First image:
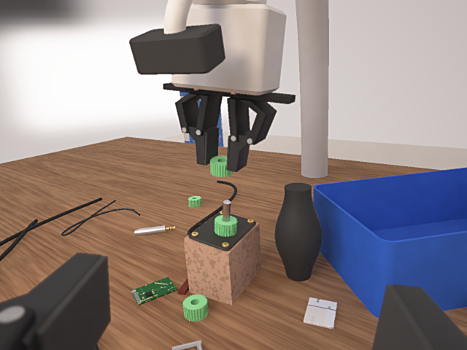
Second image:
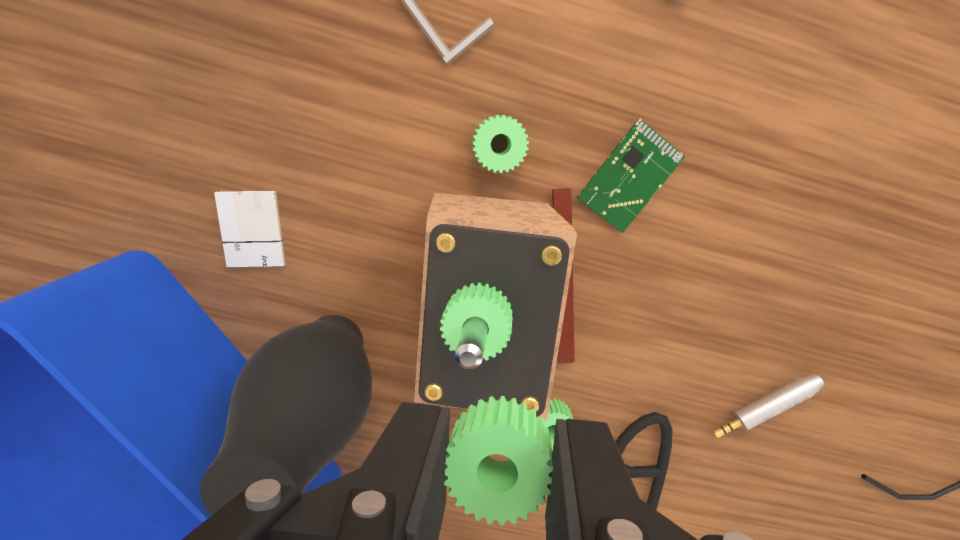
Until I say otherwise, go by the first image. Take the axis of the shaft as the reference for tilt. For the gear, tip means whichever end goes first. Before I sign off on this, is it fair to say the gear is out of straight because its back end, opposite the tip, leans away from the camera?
No
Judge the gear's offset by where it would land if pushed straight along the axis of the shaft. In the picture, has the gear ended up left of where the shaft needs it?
Yes
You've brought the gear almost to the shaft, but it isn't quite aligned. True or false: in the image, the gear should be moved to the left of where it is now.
False
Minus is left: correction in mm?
6.3 mm
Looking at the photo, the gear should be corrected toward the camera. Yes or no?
Yes
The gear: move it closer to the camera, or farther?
Closer
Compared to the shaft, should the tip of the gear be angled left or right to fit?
Left.
